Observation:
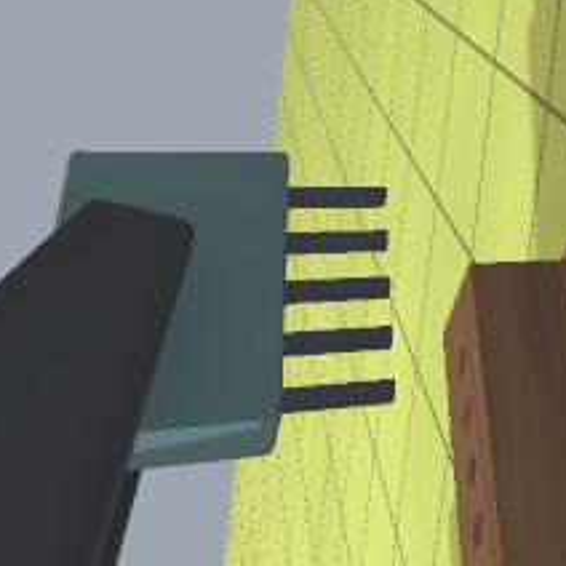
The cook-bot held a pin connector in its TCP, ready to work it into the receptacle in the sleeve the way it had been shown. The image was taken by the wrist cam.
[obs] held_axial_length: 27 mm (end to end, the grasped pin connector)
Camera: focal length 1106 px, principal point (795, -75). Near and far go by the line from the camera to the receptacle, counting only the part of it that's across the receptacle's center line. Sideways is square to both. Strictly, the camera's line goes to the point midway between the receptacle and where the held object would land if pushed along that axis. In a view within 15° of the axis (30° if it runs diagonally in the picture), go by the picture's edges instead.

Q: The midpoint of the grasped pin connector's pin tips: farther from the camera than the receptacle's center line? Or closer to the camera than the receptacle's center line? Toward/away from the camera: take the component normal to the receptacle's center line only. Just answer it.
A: farther
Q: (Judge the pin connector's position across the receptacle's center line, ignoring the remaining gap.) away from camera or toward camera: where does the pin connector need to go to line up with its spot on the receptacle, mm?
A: toward camera, 5.5 mm
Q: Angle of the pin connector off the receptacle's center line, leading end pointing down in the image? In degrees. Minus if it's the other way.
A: 0
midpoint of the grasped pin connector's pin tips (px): (388, 287)
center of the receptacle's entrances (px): (471, 466)
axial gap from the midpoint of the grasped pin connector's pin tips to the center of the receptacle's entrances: 6.7 mm
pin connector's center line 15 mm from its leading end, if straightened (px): (207, 296)
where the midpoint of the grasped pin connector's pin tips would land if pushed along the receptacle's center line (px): (462, 283)
